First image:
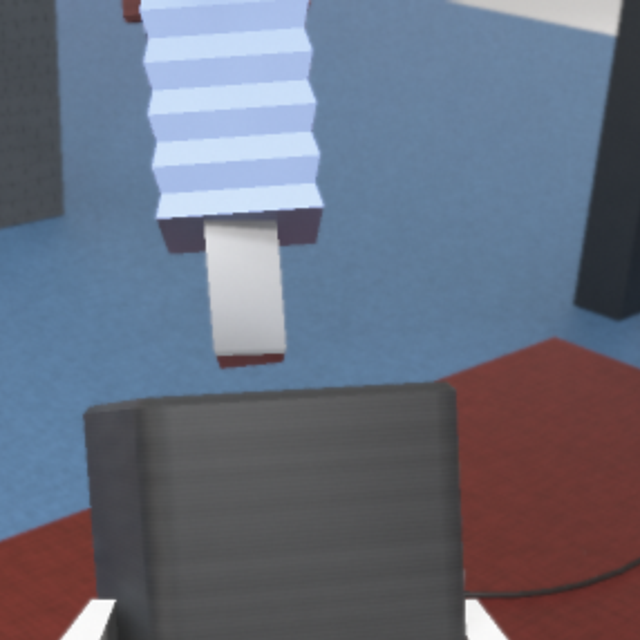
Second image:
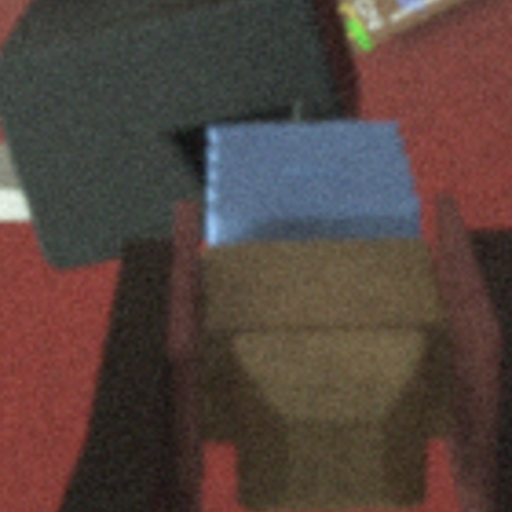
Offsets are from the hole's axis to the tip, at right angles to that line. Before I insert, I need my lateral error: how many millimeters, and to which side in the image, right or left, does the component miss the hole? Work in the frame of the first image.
1.7 mm, left

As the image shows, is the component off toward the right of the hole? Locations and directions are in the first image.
No

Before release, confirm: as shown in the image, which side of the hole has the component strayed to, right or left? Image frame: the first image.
Left

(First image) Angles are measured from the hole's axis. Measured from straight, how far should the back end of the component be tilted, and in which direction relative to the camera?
4°, toward the camera

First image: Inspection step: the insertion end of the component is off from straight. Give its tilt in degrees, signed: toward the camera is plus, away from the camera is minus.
4°

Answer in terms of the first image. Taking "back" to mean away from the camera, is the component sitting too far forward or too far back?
too far back

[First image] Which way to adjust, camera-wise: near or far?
Near.
